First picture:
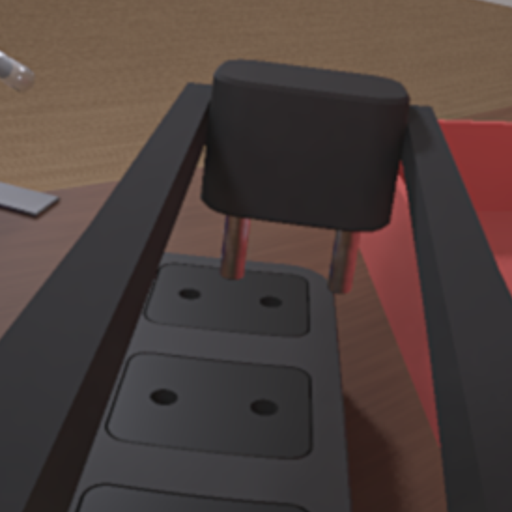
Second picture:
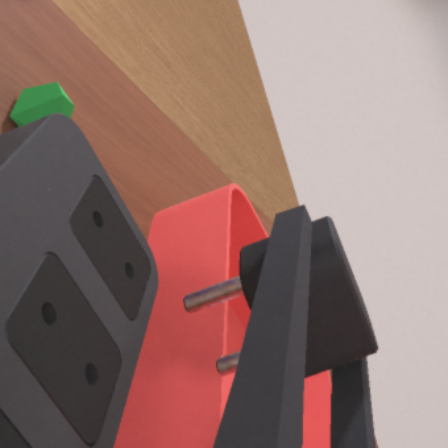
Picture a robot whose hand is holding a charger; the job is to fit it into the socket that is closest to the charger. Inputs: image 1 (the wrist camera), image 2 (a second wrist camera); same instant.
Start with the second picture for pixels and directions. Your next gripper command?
Tilt the charger's back end 3° toward the camera, pivoting on its leading end. Twist it 3° counterclockwise, as seen from its back end. Move the charger 0.0085 m up in the image and 0.0069 m toward the camera. Then slide it straight in.
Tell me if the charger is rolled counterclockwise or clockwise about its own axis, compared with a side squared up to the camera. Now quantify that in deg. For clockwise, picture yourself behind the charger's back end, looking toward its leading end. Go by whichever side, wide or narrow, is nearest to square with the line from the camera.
Counterclockwise, 34°
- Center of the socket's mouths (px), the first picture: (213, 402)
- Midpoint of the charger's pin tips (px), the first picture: (284, 283)
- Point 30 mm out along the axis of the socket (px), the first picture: (223, 268)
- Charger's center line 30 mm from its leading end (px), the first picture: (307, 121)
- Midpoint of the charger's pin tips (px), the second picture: (202, 337)
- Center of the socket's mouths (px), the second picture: (70, 344)
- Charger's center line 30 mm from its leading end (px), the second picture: (324, 293)
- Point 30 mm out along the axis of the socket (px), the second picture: (191, 300)
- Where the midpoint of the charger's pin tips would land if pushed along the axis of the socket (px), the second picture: (95, 375)
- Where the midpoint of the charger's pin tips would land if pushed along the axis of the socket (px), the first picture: (271, 405)
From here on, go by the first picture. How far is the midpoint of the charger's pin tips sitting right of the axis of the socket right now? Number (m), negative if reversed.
0.0109
